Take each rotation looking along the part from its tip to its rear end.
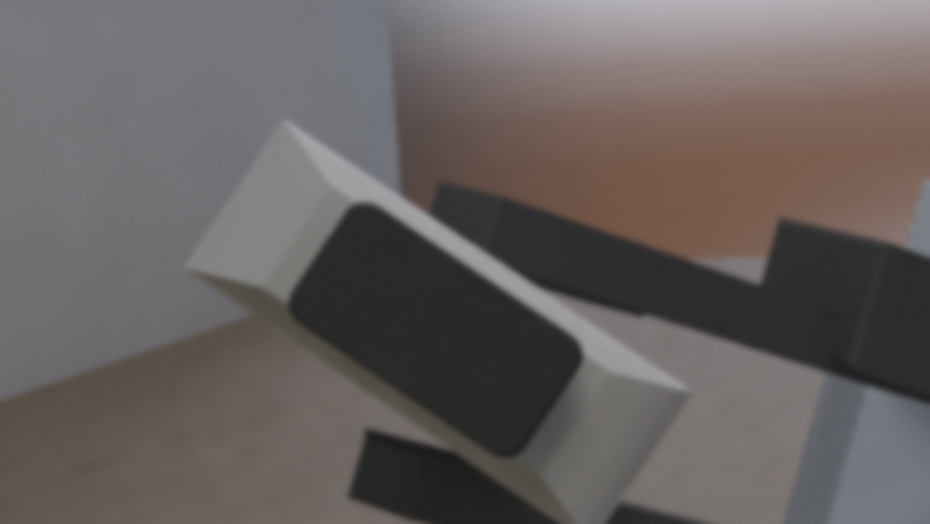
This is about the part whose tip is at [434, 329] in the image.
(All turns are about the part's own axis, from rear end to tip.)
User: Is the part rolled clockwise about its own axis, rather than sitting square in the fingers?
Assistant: Yes
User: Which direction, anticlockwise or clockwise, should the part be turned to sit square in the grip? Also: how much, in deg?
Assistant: Anticlockwise, 17.7°
